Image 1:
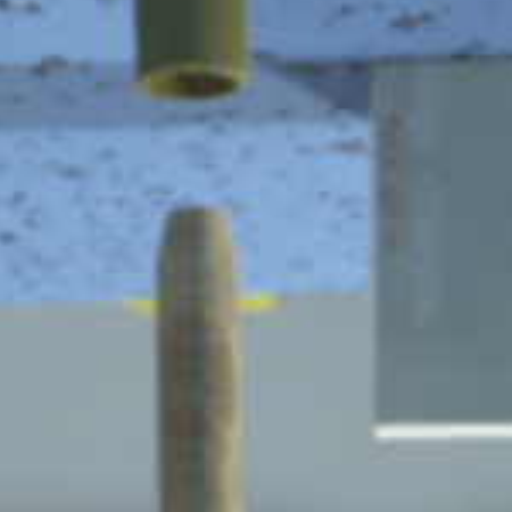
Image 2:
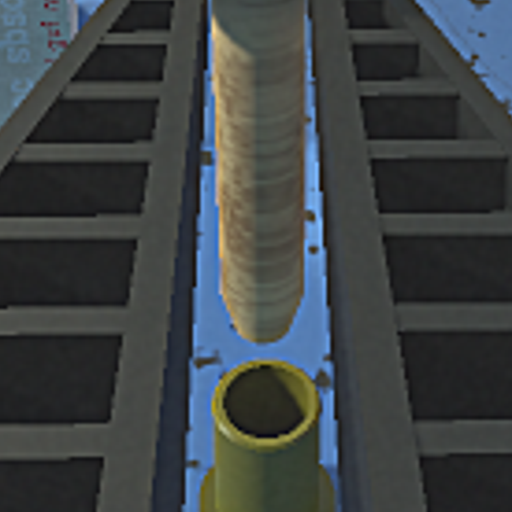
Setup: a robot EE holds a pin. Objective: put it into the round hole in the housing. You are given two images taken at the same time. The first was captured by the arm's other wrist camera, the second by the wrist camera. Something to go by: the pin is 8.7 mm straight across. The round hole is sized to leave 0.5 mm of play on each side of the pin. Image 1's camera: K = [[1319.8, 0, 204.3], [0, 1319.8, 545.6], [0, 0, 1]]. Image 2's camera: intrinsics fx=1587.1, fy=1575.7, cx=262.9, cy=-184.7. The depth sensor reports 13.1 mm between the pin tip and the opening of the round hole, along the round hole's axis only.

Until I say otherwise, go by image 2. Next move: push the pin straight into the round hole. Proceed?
Yes. It's lined up and straight, so slide it straight in.
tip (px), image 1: [195, 211]
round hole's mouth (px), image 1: [191, 86]
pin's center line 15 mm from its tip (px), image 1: [197, 354]
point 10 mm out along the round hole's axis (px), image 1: [192, 182]
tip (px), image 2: [263, 320]
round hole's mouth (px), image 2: [266, 401]
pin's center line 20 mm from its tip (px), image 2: [261, 186]
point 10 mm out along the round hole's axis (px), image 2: [266, 341]
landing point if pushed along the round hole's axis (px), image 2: [263, 399]
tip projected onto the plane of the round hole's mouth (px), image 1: [194, 86]
